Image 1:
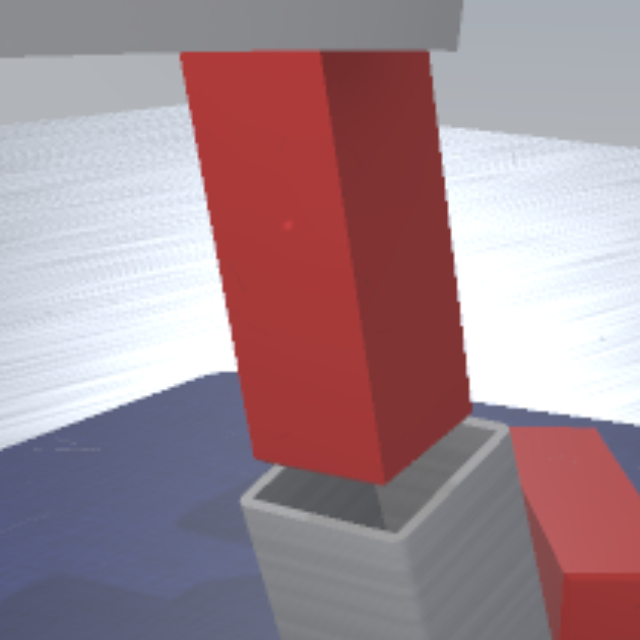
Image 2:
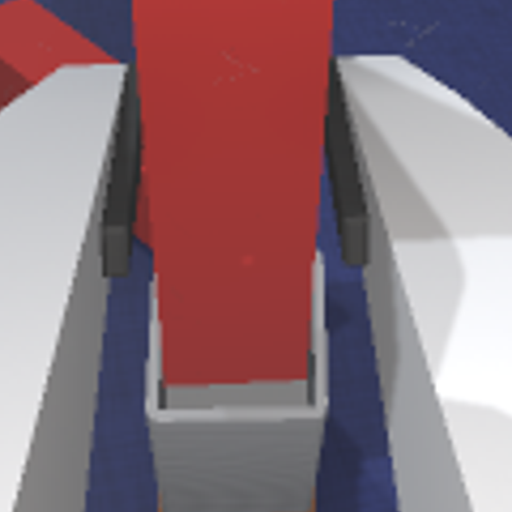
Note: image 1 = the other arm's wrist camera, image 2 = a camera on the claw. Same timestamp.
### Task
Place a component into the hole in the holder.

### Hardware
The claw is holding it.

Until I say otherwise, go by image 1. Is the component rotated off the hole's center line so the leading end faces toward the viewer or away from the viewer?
toward
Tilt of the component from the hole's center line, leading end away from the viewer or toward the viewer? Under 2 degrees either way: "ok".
toward
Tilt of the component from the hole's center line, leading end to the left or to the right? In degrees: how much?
left, 5 degrees
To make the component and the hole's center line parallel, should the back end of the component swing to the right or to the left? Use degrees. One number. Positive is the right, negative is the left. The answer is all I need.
-5
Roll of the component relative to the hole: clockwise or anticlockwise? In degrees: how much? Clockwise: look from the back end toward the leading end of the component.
anticlockwise, 2 degrees
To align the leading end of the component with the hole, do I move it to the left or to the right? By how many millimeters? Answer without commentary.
0 mm
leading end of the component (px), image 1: (364, 441)
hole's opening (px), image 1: (374, 464)
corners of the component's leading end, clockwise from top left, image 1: (265, 462), (347, 400), (463, 421), (383, 486)
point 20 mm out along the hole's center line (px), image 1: (339, 322)
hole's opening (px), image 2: (237, 330)
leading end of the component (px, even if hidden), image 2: (234, 322)
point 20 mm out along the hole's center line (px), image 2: (238, 272)
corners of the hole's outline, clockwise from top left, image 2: (164, 259), (312, 258), (316, 406), (157, 409)
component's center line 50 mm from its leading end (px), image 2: (232, 100)
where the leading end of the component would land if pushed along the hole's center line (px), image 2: (234, 331)
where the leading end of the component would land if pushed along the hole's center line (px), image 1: (370, 464)
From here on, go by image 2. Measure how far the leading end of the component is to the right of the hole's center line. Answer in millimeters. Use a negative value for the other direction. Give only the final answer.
-1
